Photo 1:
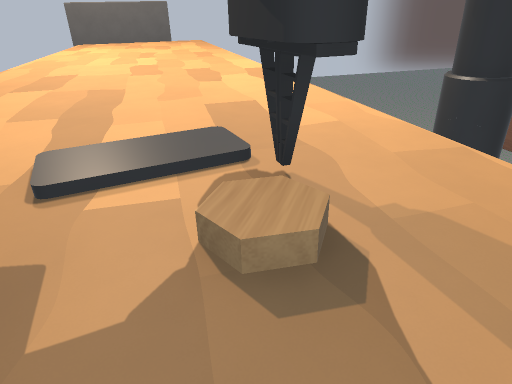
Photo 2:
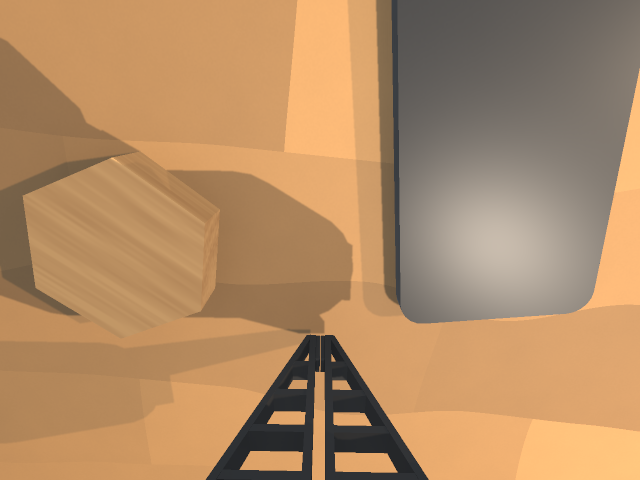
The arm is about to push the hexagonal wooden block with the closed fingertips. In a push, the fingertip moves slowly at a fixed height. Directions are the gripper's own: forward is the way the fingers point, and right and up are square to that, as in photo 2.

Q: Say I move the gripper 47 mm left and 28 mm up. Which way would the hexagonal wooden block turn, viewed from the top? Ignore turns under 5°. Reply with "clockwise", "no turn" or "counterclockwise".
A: no turn

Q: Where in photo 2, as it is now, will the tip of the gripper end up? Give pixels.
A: [192, 274]

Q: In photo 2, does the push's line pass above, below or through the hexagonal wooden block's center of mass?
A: Through it
